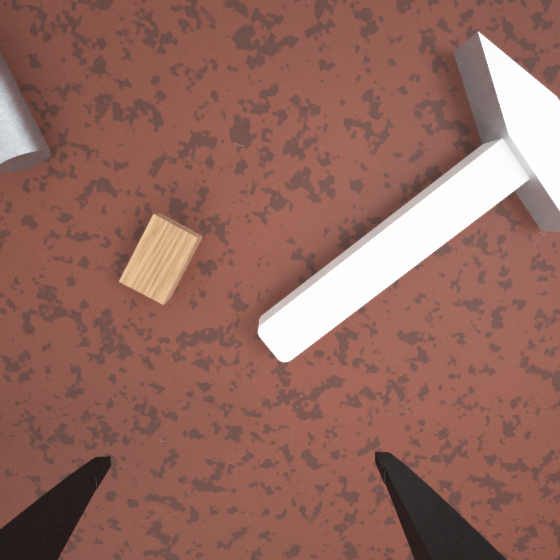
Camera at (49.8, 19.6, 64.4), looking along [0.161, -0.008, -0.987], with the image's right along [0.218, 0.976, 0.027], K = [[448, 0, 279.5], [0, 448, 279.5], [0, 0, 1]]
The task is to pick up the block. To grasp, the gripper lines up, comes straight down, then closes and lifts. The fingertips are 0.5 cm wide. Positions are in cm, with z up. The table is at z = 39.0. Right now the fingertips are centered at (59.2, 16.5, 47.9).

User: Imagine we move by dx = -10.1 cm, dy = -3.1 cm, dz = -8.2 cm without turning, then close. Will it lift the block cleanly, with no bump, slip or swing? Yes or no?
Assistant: No

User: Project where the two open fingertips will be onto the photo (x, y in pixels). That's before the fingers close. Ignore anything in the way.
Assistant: (55, 219) and (250, 219)

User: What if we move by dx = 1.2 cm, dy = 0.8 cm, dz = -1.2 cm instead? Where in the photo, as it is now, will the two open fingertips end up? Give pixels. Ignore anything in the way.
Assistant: (146, 465) and (391, 461)

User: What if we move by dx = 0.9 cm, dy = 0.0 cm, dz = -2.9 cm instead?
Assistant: (137, 443) and (364, 439)

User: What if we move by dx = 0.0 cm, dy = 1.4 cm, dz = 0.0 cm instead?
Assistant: (146, 452) and (410, 448)

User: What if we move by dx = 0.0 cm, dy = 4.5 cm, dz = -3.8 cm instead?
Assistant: (229, 395) and (446, 393)

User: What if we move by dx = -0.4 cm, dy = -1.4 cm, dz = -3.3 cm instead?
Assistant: (102, 420) and (327, 417)

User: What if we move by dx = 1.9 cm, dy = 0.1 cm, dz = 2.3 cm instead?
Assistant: (108, 544) and (403, 538)
